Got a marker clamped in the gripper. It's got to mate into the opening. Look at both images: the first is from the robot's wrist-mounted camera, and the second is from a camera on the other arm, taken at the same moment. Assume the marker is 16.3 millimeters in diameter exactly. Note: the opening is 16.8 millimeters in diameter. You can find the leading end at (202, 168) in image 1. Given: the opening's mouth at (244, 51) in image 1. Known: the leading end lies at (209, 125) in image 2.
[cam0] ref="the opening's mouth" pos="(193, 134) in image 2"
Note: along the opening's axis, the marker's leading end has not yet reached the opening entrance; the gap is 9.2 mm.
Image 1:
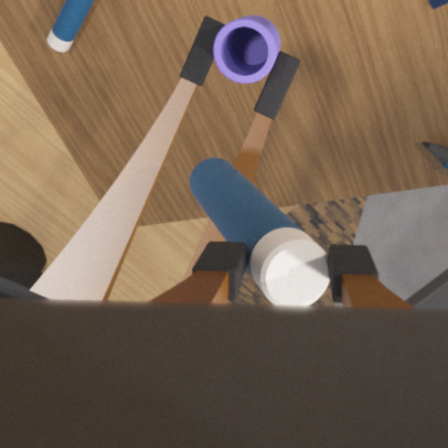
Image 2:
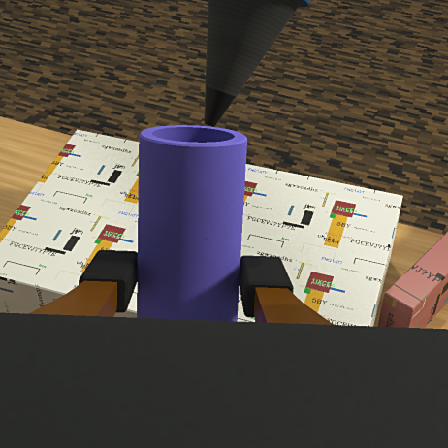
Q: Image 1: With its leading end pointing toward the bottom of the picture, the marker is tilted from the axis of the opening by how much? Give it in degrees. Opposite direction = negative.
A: 0
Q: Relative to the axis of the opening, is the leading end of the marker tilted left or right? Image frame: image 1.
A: Left
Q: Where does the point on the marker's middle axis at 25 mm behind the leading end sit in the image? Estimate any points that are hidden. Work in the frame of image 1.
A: (216, 184)
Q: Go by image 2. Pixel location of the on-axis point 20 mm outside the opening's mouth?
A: (196, 33)
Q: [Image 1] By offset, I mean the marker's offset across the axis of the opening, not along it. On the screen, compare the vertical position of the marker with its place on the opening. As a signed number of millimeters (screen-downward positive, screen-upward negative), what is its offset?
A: +39.9 mm
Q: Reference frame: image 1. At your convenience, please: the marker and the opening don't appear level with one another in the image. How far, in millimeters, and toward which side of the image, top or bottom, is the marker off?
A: Toward the bottom, 39.9 mm
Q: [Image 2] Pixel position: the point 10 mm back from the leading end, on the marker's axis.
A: (230, 60)
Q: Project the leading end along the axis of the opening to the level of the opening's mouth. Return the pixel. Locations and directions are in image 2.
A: (206, 185)
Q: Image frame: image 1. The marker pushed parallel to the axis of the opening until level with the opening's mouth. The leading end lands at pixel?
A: (205, 163)
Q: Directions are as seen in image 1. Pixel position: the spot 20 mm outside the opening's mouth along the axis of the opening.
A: (239, 55)
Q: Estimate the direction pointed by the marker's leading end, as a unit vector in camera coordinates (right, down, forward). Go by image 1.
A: [-0.30, -0.29, 0.91]
